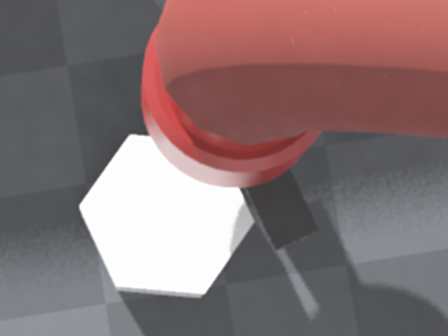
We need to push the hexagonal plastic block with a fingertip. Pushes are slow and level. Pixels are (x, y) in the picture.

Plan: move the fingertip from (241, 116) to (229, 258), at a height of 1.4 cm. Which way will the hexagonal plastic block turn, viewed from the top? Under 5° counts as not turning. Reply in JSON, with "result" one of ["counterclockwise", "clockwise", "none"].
{"result": "clockwise"}
